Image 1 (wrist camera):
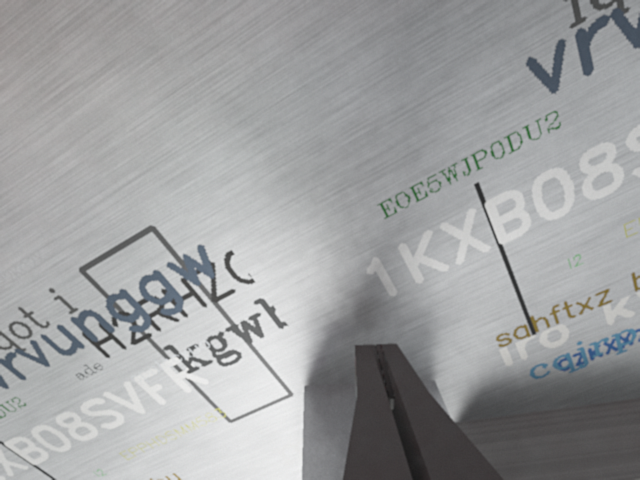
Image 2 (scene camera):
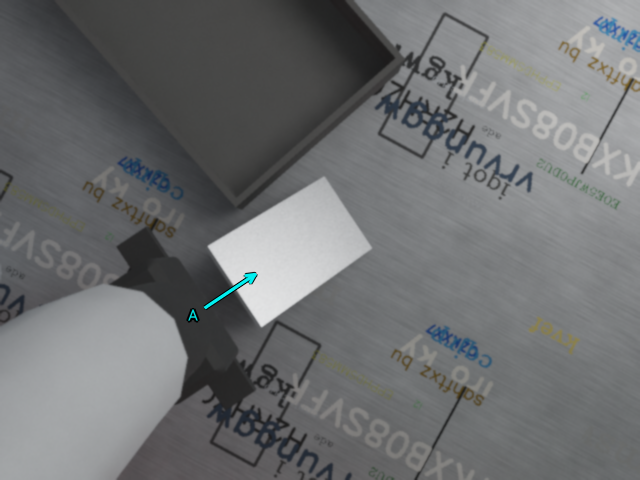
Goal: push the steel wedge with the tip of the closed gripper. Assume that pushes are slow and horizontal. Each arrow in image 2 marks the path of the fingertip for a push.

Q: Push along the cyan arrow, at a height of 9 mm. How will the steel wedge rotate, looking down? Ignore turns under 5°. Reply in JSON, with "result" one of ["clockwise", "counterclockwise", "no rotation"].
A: {"result": "no rotation"}

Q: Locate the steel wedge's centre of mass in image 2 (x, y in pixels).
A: (277, 258)
